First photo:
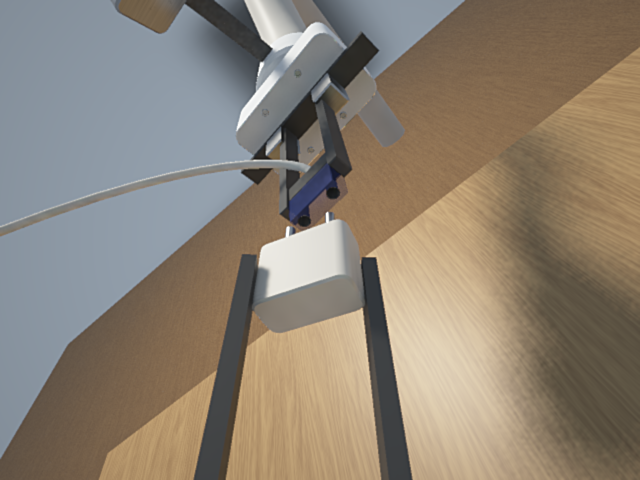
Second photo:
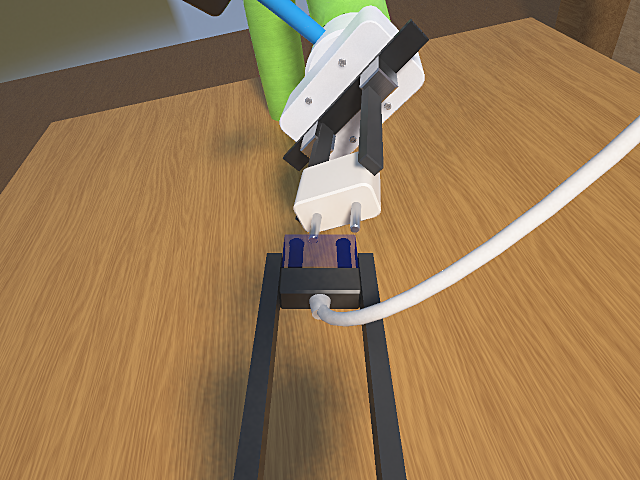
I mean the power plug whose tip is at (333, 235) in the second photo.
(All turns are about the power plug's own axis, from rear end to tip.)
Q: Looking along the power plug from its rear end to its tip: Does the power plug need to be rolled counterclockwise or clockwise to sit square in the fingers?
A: clockwise
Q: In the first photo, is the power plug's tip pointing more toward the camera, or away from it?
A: away
